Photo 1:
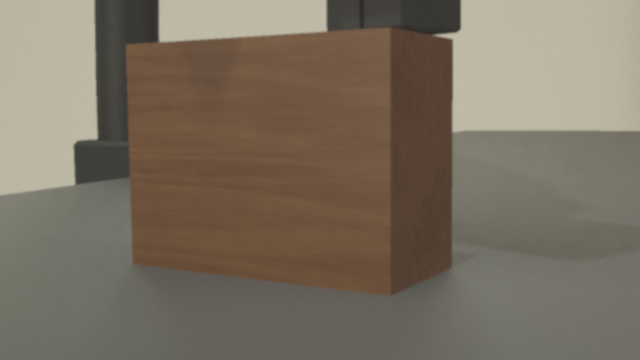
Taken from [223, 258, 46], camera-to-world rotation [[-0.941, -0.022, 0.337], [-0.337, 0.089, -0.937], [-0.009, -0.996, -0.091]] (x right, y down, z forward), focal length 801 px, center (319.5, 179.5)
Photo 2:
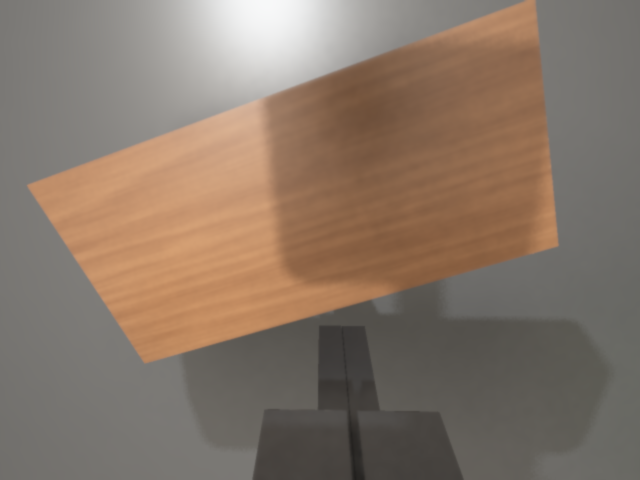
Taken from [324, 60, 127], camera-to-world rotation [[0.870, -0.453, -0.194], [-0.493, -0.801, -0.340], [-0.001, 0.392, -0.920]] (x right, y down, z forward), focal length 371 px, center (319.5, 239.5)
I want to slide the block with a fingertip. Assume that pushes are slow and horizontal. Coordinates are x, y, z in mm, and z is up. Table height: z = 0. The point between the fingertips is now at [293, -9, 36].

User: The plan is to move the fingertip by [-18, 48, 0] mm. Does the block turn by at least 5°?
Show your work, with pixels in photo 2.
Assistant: The push goes from [340, 349] to [197, 250].
In photo 2, it goes mostly left.
The center of mass is at [307, 174].
The push's line passes below the center of mass.
Pushing left, below the center of mass, turns it clockwise.
Answer: Yes.
